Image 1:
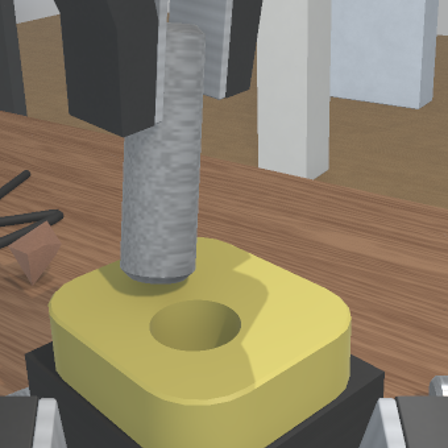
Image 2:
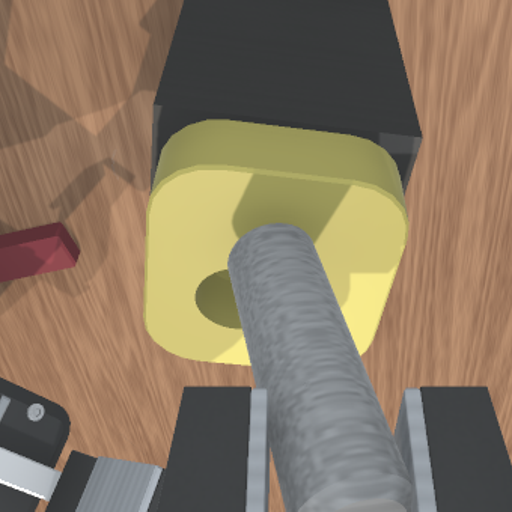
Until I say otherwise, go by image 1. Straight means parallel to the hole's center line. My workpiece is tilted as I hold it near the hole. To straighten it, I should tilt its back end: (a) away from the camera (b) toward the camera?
b

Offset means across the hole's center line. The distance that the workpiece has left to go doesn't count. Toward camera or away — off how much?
15 mm away from the camera.

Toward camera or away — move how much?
15 mm toward the camera.

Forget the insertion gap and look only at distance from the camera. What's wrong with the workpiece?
Too far from the camera.

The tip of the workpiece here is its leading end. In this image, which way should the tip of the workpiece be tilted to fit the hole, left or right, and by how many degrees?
Right, 5 degrees

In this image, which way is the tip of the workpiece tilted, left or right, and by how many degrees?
Left, 5 degrees

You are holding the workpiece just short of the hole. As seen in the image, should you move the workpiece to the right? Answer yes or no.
Yes
